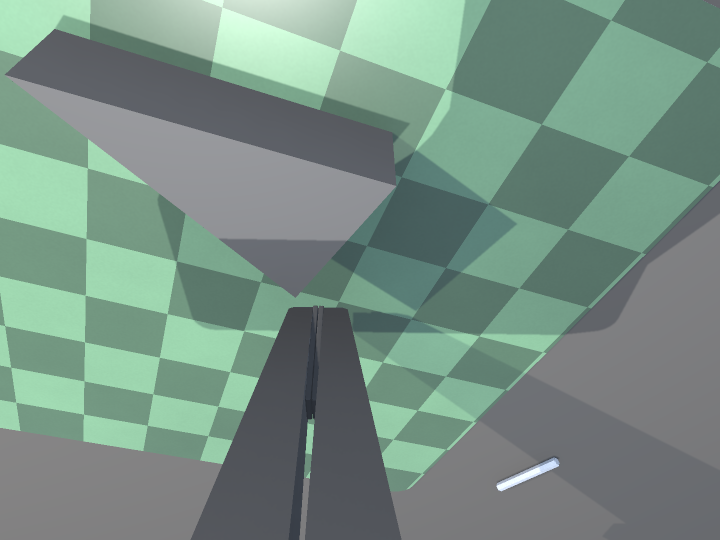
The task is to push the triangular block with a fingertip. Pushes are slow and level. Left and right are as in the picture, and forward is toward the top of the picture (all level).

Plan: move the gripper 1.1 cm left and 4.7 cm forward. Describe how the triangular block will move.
It slides along with almost no turn.

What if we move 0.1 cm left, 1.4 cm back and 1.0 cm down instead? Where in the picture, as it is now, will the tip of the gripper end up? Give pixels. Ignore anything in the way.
[319, 320]

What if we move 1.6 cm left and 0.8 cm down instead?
[268, 295]

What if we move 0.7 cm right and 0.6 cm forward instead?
[341, 303]
